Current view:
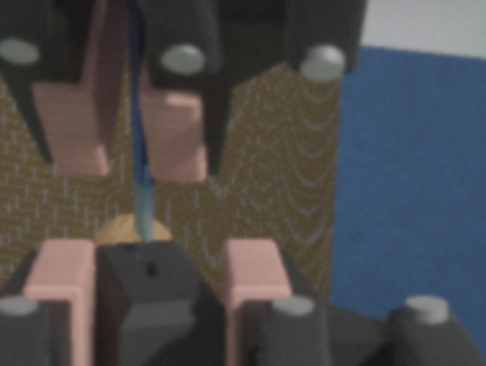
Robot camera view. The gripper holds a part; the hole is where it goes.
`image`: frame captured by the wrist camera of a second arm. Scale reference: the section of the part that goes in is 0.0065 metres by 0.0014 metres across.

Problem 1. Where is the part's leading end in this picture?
(144, 237)
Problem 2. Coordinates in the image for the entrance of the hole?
(149, 266)
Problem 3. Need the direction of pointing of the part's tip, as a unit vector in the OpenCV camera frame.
[0.00, 0.98, 0.21]
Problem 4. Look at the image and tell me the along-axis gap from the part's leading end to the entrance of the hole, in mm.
2.3 mm
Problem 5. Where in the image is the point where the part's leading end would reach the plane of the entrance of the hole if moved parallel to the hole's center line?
(144, 252)
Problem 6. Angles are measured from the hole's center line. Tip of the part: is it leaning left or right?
Right.
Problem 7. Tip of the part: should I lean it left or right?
Left.
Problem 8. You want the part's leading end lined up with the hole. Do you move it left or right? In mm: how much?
Right, 0.9 mm
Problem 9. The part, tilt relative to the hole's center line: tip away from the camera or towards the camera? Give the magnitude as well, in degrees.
Towards, 5.8°
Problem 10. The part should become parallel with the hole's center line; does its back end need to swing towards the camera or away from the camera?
Towards
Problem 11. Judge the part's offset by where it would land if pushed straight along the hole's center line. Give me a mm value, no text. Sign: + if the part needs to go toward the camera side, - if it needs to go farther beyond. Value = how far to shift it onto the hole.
5.0
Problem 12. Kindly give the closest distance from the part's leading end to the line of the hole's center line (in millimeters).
5.1 mm
